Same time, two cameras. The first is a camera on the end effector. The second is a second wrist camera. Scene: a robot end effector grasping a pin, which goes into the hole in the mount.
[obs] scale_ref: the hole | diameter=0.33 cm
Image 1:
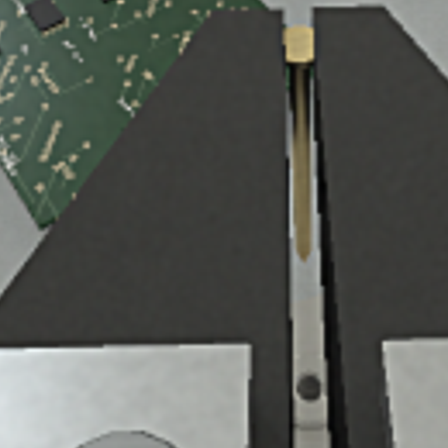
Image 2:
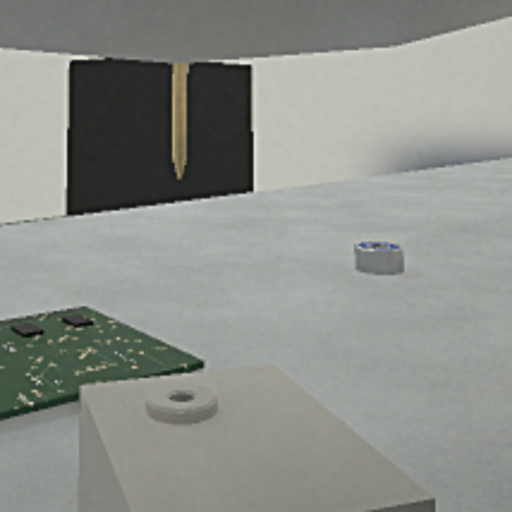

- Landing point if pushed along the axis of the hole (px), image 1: (306, 386)
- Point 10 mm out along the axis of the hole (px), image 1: (309, 346)
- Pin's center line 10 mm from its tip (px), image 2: (179, 105)
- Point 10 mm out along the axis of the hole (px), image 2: (182, 317)
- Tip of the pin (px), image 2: (179, 179)
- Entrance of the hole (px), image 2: (181, 395)
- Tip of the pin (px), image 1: (303, 262)
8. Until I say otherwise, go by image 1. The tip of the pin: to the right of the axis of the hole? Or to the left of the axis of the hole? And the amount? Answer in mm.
0.4 mm left
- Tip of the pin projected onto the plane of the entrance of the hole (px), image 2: (178, 395)
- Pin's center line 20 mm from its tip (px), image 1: (301, 147)
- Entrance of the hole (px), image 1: (309, 387)
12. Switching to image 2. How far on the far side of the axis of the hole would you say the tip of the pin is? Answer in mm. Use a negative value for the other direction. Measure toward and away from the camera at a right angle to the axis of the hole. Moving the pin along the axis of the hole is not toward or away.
+0.1
